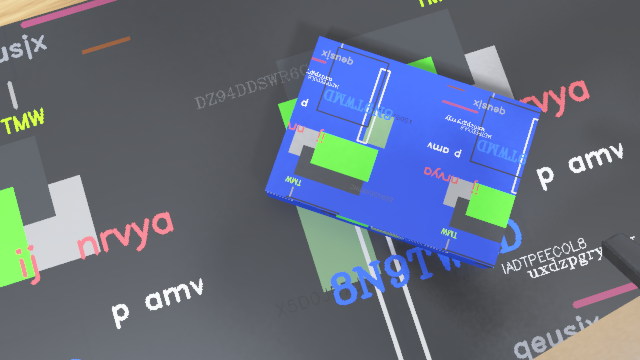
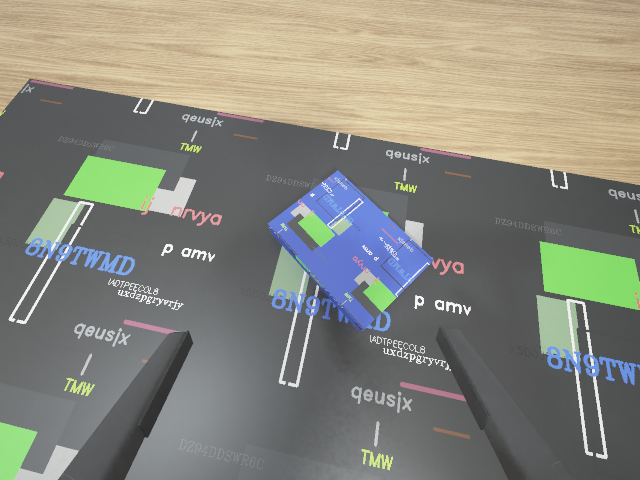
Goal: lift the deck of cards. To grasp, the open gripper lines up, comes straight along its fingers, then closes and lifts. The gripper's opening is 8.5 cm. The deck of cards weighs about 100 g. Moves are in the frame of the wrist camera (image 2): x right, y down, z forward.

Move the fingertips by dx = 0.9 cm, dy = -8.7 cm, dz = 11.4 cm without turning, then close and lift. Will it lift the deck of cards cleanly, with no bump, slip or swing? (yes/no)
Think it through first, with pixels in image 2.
Open fingertips: (274, 170) and (383, 169)
Their height above the table: 1.7 cm
Way in: clear.
The fingers overlap it by 0.7 cm from their tips.
They meet a corner or a slope.
That's too steep for friction to hold.
Answer: no
